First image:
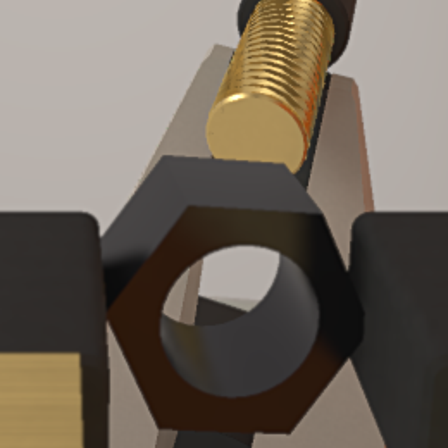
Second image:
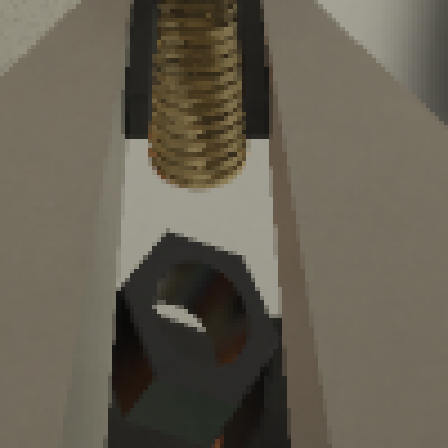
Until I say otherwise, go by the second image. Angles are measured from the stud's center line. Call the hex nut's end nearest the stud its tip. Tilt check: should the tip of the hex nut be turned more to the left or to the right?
left
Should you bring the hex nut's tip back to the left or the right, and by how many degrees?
The left, 24°
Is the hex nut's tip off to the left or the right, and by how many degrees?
The right, 24°
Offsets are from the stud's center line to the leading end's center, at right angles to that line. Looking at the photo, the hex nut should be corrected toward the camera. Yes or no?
Yes
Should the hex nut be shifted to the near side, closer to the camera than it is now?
Yes
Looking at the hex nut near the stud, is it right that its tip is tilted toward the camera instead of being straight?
Yes
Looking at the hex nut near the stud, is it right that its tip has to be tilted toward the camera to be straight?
No
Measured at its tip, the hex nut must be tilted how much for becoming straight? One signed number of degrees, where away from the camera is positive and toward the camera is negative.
+14°
